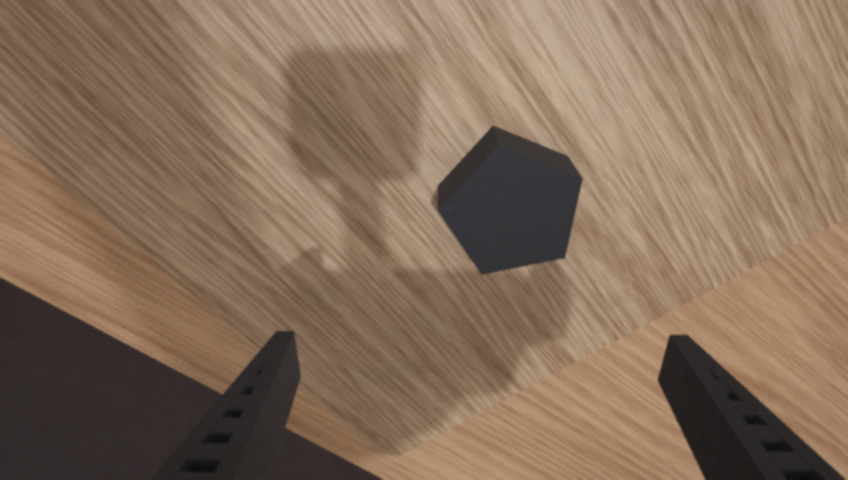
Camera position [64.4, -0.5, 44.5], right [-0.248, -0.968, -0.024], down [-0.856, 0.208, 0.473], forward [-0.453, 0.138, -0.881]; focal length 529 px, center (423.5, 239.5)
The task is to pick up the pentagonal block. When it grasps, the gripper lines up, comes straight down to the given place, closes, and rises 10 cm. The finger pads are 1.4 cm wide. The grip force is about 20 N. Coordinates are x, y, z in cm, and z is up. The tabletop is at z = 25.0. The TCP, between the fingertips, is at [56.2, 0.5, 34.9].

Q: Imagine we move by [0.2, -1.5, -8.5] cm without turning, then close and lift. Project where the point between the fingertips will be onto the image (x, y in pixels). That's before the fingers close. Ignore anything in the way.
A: [502, 191]

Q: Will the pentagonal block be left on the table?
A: No.

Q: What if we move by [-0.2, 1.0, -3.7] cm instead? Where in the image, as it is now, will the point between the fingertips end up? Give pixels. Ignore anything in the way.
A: [439, 283]

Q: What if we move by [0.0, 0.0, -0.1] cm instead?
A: [478, 353]
